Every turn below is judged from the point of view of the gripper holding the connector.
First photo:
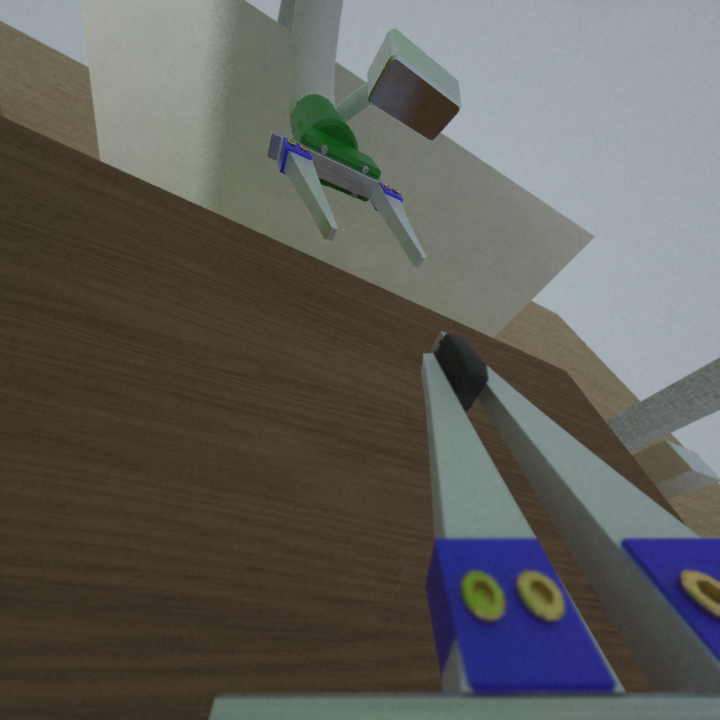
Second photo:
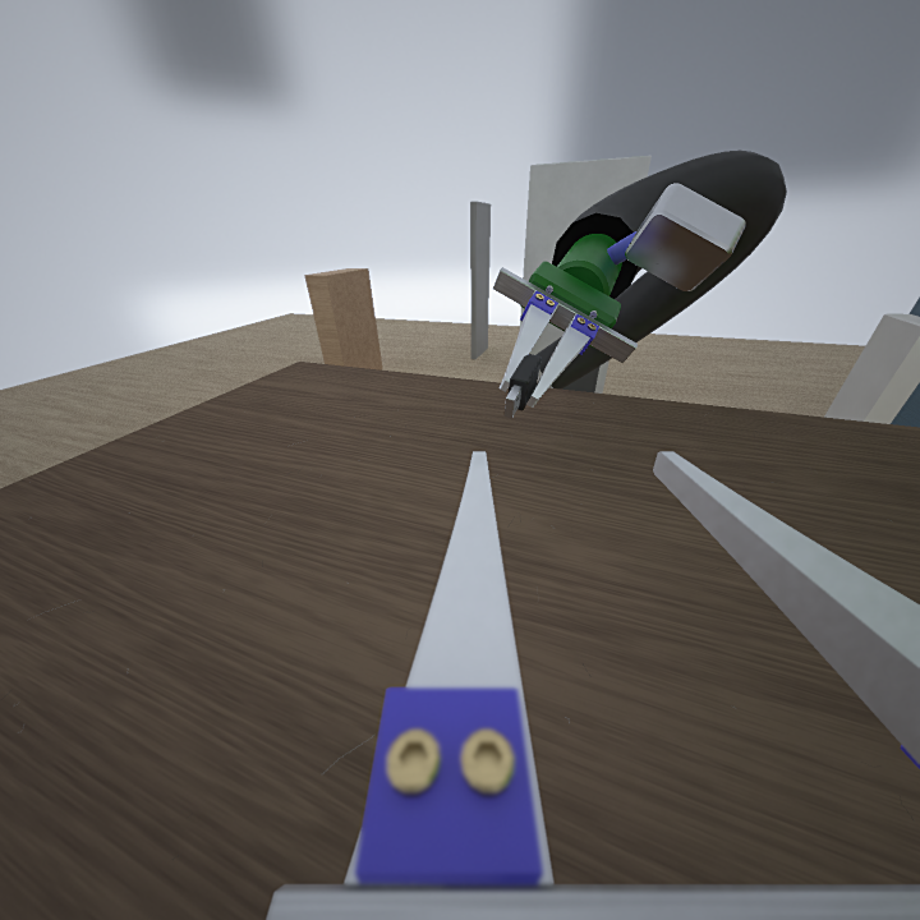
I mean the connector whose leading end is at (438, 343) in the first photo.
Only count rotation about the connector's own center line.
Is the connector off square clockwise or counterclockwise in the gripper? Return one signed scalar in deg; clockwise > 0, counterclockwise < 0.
18.7
